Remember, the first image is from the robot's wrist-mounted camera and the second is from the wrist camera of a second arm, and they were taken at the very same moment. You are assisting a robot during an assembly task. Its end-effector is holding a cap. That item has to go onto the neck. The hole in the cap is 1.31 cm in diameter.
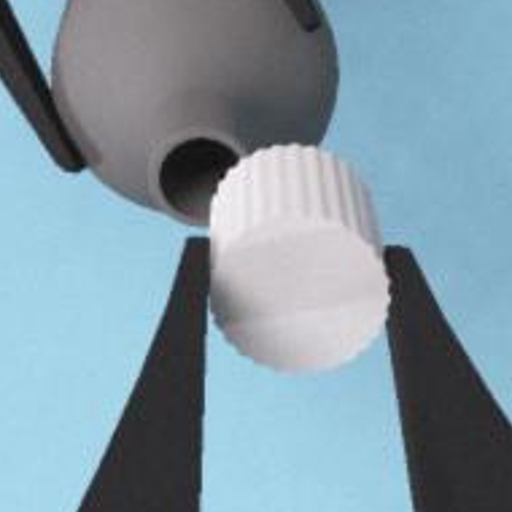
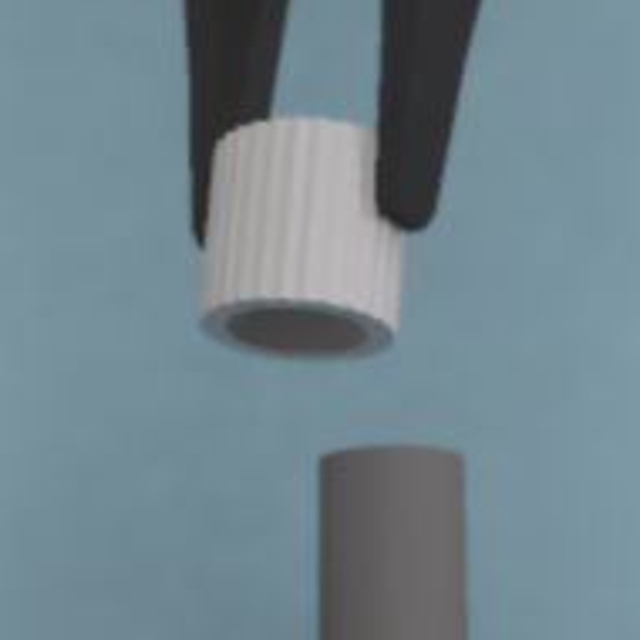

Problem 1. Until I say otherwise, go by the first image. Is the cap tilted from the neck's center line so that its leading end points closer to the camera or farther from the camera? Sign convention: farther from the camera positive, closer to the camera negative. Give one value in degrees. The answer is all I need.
-5
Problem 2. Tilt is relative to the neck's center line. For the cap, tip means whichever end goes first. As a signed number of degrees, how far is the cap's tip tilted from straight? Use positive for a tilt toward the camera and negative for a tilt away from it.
+5°
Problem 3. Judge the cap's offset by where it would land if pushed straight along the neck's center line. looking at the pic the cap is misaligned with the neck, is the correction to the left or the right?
to the left
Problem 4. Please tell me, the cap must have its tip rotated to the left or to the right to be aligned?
To the left.
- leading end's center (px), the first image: (292, 218)
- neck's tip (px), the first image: (202, 178)
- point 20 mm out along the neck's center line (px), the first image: (207, 244)
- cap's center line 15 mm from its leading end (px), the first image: (297, 288)
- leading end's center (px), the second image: (296, 331)
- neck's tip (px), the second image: (390, 458)
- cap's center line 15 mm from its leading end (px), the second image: (310, 175)
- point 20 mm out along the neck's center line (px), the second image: (387, 233)
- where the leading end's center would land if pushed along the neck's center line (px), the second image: (297, 470)
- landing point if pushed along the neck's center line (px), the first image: (282, 178)
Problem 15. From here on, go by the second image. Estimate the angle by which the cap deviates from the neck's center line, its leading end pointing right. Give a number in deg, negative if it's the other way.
-5
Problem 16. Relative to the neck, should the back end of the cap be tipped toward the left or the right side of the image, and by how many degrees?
Toward the left side, 5 degrees
